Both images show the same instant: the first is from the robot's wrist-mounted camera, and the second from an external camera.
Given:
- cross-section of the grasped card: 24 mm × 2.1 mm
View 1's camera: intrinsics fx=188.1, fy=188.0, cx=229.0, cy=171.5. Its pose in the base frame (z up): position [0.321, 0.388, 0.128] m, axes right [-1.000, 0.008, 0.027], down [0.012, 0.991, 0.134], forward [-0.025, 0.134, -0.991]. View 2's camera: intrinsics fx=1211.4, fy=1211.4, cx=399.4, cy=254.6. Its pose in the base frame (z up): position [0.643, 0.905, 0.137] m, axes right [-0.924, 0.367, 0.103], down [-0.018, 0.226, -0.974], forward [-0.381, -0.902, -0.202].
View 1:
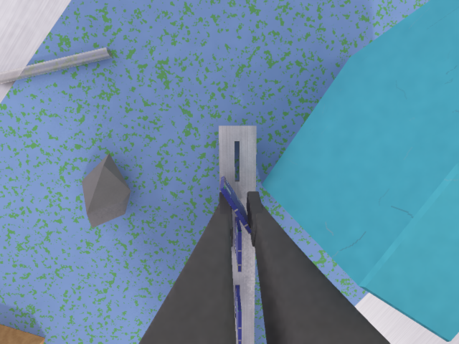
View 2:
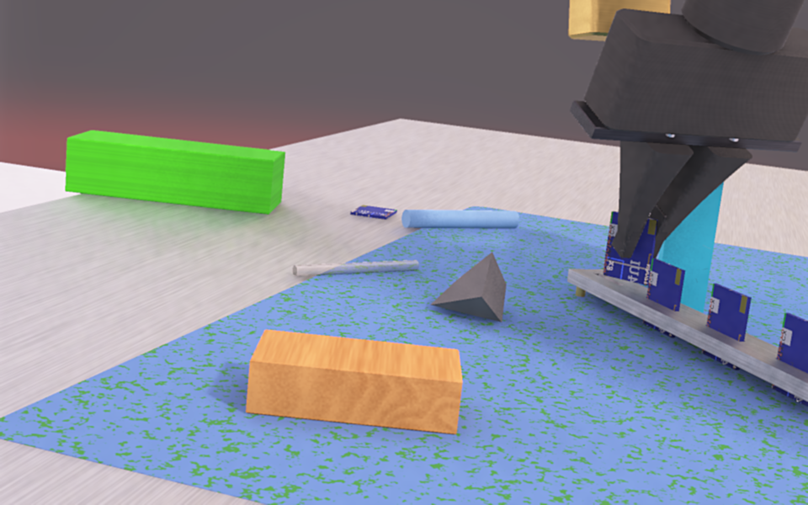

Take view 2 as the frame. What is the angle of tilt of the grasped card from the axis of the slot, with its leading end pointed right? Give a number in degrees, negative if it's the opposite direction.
0

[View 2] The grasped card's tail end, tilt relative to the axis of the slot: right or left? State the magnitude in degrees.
0°

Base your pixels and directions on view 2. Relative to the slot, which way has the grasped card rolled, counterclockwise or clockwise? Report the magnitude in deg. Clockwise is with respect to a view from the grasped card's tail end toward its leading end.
32° counterclockwise

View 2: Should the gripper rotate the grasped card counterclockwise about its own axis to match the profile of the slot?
no

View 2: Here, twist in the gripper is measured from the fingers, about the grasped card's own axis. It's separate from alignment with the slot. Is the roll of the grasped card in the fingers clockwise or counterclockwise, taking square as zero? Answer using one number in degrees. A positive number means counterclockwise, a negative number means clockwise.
+32

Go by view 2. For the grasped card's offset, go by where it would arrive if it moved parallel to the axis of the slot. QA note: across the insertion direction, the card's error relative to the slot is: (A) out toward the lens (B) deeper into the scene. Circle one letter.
A

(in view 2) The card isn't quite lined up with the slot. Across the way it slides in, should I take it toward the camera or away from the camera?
away
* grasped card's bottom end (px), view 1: [233, 193]
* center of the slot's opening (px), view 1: [237, 161]
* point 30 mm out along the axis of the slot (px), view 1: [241, 167]
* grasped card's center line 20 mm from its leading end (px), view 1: [235, 202]
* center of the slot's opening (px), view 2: [609, 279]
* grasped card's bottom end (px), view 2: [625, 280]
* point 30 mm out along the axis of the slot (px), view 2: [617, 220]
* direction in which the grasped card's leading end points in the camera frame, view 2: [-0.10, 0.97, 0.20]
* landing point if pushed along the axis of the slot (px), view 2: [624, 288]
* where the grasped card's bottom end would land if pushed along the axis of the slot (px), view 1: [232, 191]
